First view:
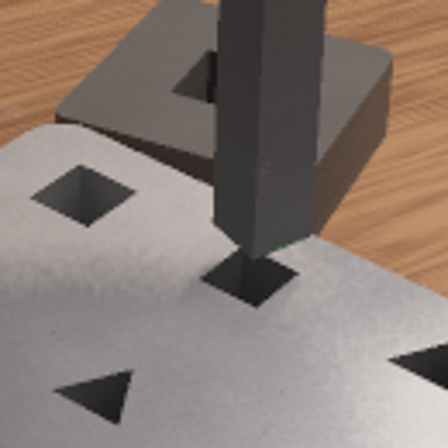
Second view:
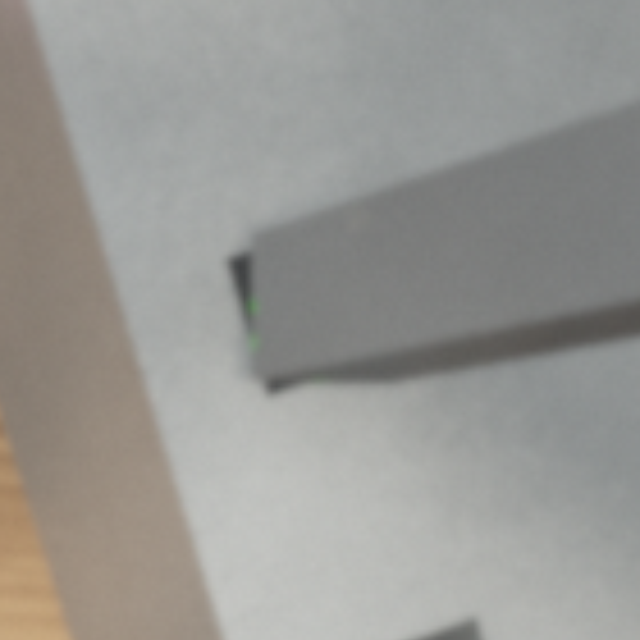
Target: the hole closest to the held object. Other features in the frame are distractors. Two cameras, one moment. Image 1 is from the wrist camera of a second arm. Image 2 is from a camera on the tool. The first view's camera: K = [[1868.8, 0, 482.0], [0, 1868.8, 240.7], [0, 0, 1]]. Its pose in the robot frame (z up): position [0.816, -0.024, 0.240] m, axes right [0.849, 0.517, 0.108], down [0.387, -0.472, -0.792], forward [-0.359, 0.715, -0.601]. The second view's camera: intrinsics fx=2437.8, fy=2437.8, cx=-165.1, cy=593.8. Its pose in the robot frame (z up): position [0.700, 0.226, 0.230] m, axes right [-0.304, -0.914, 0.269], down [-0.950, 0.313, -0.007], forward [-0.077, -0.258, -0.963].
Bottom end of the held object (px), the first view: [261, 230]
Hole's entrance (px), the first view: [249, 276]
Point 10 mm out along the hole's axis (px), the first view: [252, 219]
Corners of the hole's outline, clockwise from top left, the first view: [198, 279], [242, 245], [299, 272], [256, 308]
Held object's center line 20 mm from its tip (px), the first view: [267, 110]
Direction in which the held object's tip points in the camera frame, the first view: [-0.11, 0.79, 0.60]
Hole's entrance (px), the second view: [309, 307]
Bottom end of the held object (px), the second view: [318, 309]
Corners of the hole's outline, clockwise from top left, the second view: [225, 258], [350, 218], [391, 355], [267, 397]
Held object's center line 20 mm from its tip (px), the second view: [474, 269]
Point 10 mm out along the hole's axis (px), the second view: [378, 289]
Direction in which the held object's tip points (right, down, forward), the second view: [-0.27, 0.01, 0.96]
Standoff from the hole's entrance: 6 mm
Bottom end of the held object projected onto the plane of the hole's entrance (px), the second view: [276, 321]
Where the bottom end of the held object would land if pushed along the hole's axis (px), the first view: [260, 266]
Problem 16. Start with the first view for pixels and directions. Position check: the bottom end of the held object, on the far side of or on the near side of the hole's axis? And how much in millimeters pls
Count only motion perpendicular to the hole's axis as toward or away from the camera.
2 mm to the far side
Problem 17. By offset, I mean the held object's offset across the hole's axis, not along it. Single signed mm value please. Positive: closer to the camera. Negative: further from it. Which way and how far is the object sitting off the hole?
-2
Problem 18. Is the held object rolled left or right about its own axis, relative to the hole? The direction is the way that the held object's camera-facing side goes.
Left
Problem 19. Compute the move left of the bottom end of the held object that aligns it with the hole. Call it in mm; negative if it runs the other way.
1
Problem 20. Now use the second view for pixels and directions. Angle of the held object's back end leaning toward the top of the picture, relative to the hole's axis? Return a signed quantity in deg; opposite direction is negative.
0
